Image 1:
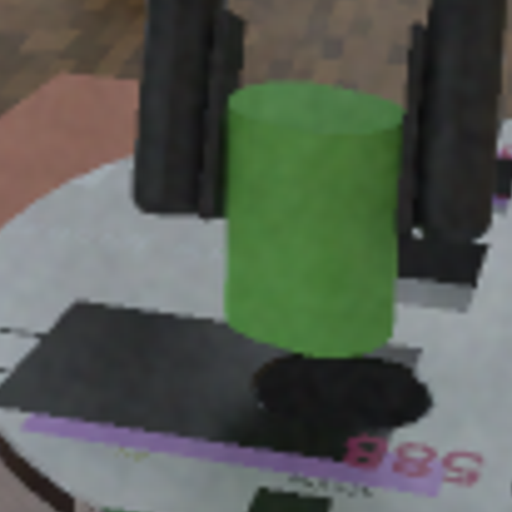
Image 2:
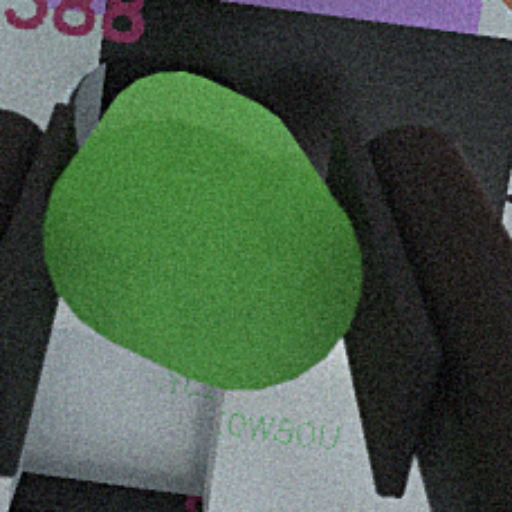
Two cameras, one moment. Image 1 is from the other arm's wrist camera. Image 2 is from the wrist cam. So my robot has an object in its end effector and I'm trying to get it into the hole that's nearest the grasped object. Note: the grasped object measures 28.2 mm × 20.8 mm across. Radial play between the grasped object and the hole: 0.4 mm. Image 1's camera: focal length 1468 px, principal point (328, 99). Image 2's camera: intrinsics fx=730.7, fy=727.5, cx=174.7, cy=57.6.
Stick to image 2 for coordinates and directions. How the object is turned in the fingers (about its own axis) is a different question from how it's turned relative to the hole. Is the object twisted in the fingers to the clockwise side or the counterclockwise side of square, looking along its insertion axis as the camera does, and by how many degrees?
the clockwise side, 23.9 degrees
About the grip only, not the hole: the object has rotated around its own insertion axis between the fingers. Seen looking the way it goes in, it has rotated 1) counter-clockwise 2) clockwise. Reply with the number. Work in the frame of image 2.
2
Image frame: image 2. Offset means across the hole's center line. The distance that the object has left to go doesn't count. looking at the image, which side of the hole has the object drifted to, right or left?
right
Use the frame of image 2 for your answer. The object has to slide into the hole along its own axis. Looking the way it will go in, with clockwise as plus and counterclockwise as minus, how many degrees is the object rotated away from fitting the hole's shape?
+18.5°
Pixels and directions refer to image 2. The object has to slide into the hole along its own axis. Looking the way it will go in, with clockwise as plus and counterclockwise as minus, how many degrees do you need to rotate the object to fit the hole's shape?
-18.5°
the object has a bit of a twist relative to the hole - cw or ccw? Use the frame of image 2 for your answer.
cw
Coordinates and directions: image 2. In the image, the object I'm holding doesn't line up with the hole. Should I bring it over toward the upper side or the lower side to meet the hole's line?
upper
